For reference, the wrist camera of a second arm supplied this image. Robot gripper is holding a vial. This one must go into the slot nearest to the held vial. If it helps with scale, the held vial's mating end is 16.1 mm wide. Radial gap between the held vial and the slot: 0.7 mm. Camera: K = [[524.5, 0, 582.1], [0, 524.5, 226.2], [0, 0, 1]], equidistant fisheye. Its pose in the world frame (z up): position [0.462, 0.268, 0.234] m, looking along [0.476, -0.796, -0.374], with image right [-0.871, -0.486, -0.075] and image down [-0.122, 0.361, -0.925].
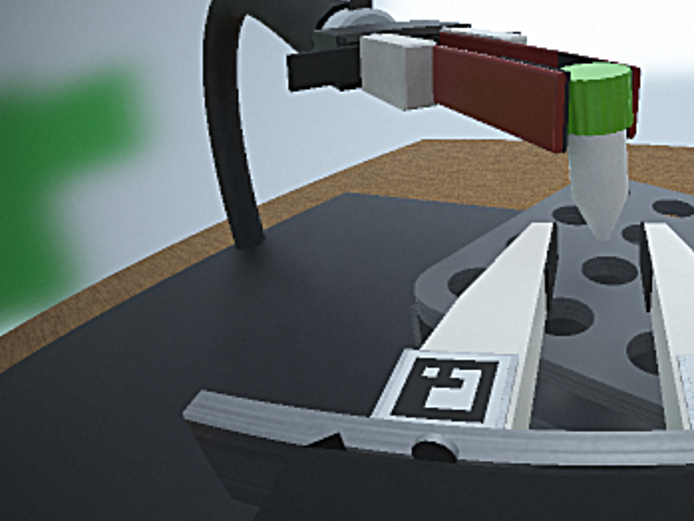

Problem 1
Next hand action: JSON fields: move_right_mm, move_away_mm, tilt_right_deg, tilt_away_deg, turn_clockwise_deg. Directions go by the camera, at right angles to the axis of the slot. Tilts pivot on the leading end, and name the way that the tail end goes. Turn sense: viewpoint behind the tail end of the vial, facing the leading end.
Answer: {"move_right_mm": 2.9, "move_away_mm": -0.1, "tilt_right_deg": 7, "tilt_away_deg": 4, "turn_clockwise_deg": 0}

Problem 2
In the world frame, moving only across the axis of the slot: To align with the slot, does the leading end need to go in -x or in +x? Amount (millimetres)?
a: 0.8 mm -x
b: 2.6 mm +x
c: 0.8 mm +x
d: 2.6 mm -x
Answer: d

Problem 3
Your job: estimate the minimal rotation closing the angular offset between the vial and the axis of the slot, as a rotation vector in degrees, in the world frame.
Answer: [6, -5, 1]

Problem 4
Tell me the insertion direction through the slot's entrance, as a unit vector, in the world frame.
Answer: [0.15, 0.00, -0.99]

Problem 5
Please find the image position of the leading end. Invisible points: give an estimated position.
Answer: (603, 237)

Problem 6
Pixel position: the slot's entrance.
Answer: (609, 270)

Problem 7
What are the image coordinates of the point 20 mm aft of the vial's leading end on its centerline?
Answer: (598, 176)

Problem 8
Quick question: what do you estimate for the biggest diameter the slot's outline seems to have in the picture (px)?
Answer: 57 px

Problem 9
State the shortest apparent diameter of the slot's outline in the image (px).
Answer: 29 px

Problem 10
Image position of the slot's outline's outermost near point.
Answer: (608, 285)

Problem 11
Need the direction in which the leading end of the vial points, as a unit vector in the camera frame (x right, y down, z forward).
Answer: [0.07, 0.87, 0.49]

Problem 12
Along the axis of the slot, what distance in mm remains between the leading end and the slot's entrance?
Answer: 10.7 mm

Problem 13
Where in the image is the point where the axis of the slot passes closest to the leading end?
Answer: (612, 238)

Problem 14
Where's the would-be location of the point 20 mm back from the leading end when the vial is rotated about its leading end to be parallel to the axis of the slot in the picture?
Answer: (607, 174)

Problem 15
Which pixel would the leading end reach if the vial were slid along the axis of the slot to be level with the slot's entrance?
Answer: (600, 269)
